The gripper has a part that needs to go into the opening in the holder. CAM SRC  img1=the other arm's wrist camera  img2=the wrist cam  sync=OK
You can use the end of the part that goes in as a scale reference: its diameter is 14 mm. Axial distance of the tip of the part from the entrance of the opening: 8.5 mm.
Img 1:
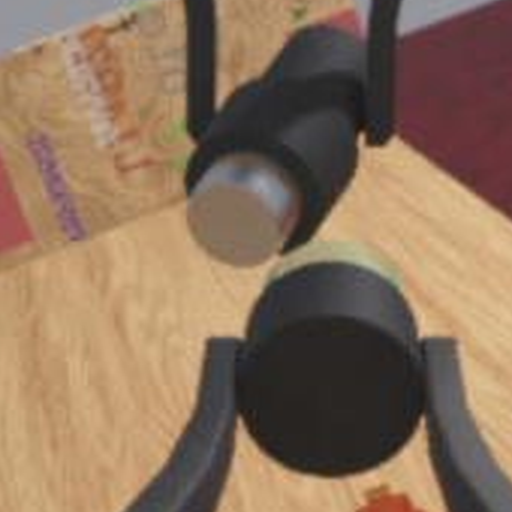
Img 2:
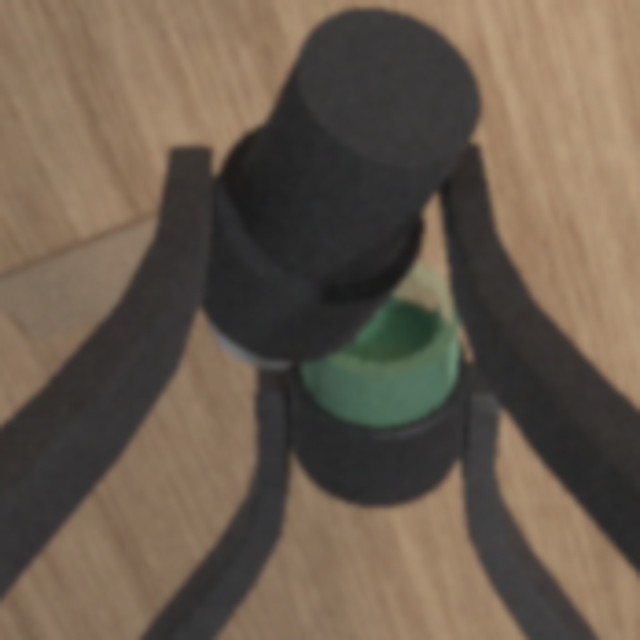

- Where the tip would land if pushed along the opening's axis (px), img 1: [228, 253]
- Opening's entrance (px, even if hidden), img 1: [331, 304]
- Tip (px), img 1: [232, 227]
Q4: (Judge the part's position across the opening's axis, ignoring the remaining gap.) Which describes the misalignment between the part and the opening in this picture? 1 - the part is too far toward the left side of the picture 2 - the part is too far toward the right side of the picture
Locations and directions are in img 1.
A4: 1
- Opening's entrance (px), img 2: [380, 312]
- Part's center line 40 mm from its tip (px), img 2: [375, 110]
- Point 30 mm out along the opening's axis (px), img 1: [331, 213]
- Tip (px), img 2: [262, 312]
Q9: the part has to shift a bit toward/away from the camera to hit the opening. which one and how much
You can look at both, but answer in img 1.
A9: away, 6.2 mm
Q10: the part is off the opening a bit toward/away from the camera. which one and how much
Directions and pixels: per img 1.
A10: toward, 6.2 mm
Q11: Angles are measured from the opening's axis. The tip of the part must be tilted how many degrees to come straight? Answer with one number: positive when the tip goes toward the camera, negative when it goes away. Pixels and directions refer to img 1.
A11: +12.1°
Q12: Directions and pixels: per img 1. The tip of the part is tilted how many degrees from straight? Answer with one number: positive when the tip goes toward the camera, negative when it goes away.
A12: -12.1°
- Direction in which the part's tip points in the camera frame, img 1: [-0.29, 0.51, -0.81]
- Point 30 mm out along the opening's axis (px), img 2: [385, 128]
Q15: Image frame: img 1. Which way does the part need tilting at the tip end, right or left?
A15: Right
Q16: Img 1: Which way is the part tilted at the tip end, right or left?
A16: Left
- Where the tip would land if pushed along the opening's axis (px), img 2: [264, 361]
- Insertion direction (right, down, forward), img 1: [0.00, 0.37, -0.93]
